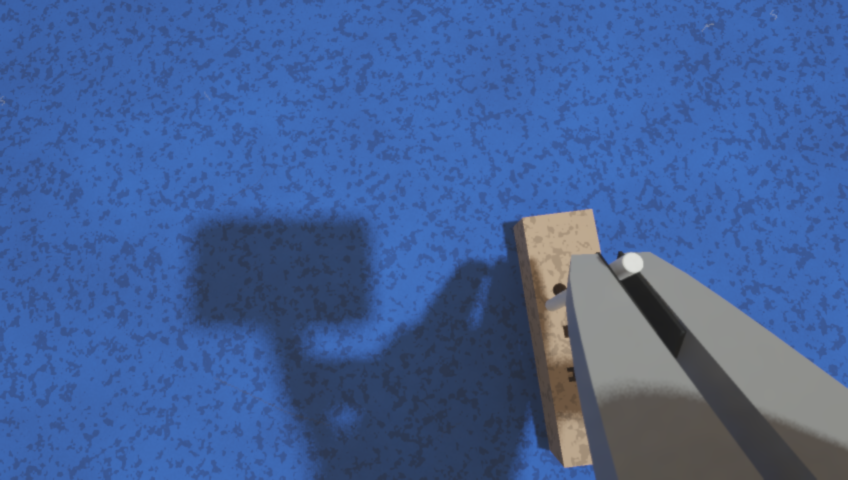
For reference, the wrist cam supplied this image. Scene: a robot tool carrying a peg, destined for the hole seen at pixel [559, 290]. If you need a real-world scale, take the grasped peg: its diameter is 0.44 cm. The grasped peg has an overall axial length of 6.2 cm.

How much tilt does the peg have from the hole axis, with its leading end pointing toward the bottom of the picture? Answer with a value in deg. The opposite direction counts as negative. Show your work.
Leading end at (551, 305)
50 mm back along its center line: (610, 274)
If it were straight, that would be at (610, 301)
The difference has a component of 27.3 px toward the top of the picture
At about 4.23 px/mm, that's 27.3 / 4.23 = 6.5 mm
Its back end leans asin(6.5 / 50) = 7° that way, so its leading end points toward the bottom of the picture
Answer: 7
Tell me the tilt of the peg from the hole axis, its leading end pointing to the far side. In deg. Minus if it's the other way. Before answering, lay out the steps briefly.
If it were straight, the peg would be seen about 16° from end-on
It's seen about 18° from end-on
Its back end leans 18 - 16 = 2° to the far side, so its leading end points to the near side
Answer: -2
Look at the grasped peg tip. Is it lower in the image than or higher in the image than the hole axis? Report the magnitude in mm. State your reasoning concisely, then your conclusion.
Leading end at (551, 305), hole at (559, 290)
Gap along the axis ≈ 3.4 mm
Pushed straight in, it lands at (548, 305)
Its miss has a component of 13.9 px toward the bottom of the picture
Scale that way ≈ 2.79 px/mm
Offset = 13.9 / 2.79 = 5.0 mm
Answer: lower, 5.0 mm
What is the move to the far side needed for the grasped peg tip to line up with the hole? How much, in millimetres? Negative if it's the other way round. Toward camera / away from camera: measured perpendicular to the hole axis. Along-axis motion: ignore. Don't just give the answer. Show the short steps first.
Leading end at (551, 305), hole at (559, 290)
Gap along the axis ≈ 3.4 mm
Pushed straight in, it lands at (548, 305)
Its miss has a component of 13.6 px to the near side
Scale that way ≈ 2.74 px/mm
Offset = 13.6 / 2.74 = 5.0 mm
Answer: 5.0
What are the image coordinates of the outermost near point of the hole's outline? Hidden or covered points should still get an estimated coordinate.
(552, 291)
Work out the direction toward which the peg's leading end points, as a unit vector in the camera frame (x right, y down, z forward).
[0.01, 0.30, 0.95]
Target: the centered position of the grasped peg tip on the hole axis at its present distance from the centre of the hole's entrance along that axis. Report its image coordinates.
(562, 289)
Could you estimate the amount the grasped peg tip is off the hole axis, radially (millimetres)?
7.0 mm
